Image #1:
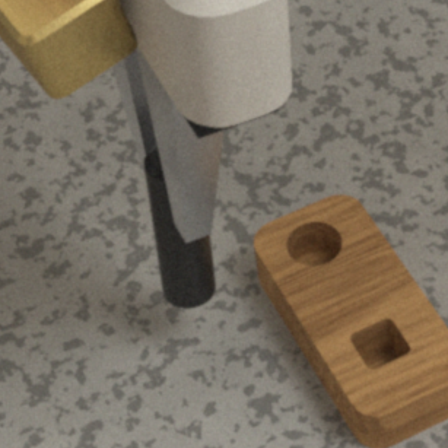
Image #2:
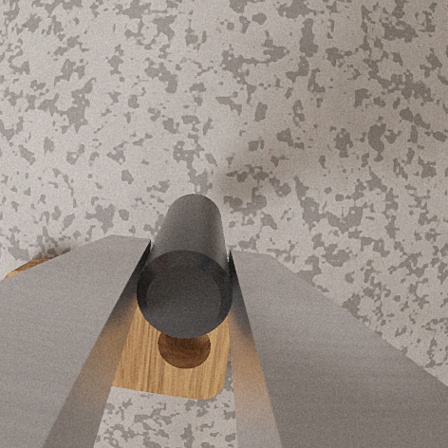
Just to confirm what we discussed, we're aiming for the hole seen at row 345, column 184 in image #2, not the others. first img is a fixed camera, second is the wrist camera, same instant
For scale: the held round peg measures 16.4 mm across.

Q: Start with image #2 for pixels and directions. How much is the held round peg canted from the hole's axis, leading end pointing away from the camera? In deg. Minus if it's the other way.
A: -3

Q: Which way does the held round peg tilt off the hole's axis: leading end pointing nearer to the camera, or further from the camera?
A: Nearer

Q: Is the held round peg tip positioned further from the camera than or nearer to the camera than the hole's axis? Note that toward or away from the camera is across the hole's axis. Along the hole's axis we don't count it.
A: Nearer

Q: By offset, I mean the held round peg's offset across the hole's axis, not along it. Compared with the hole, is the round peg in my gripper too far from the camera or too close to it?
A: It's too close to the camera.

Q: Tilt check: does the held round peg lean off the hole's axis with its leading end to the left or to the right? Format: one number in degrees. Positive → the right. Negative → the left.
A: -4

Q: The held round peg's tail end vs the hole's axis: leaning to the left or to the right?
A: Right
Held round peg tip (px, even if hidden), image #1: (189, 292)
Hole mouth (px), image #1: (314, 243)
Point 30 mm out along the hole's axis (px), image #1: (308, 183)
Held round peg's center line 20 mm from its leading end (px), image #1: (184, 248)
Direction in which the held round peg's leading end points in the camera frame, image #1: [-0.01, 0.70, 0.72]
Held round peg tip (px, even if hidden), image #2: (193, 219)
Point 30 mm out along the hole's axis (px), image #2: (173, 393)
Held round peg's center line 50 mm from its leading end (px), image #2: (186, 281)
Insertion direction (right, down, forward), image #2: [0.02, -0.17, 0.99]
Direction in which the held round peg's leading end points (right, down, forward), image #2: [-0.03, -0.24, 0.97]
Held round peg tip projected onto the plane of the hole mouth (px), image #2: (195, 217)
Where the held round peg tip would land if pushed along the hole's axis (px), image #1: (191, 301)

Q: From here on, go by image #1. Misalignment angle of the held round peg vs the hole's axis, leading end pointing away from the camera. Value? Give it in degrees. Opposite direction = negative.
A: -5

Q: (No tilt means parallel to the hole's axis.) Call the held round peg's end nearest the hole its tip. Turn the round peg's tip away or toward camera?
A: away

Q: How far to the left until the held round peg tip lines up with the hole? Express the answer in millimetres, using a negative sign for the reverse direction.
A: -40.8

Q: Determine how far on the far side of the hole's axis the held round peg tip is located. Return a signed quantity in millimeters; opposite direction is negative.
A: -14.9
